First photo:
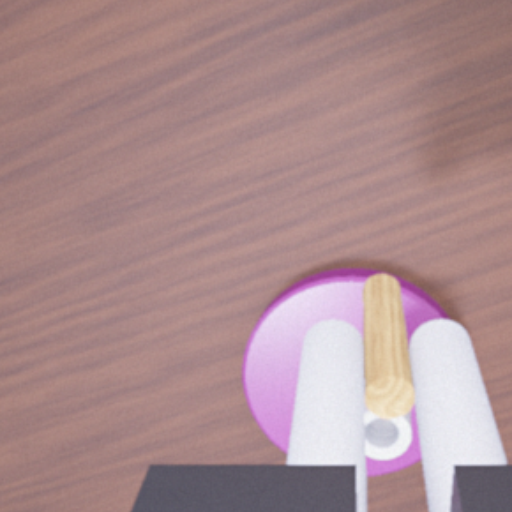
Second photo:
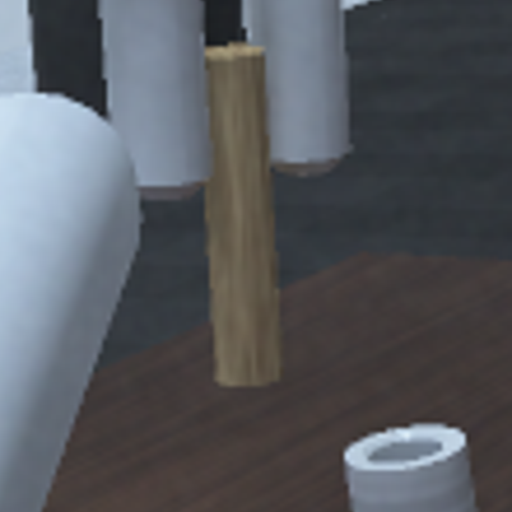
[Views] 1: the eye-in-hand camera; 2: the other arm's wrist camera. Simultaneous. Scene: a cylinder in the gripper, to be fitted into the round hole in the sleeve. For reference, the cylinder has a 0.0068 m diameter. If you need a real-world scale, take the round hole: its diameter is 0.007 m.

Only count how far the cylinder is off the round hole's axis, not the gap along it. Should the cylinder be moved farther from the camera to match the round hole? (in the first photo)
Yes
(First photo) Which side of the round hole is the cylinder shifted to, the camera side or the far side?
The camera side, 29.9 mm.
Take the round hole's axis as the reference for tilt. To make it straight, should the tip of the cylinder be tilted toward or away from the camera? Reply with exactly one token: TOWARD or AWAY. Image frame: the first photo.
AWAY
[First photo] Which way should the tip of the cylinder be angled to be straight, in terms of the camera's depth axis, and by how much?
Away from the camera, 3.7°
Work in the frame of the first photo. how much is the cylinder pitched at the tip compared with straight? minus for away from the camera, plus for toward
+3.7°
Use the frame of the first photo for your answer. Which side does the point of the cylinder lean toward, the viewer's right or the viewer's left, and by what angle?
The viewer's left, 4.5°
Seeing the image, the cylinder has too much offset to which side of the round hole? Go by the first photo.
The left
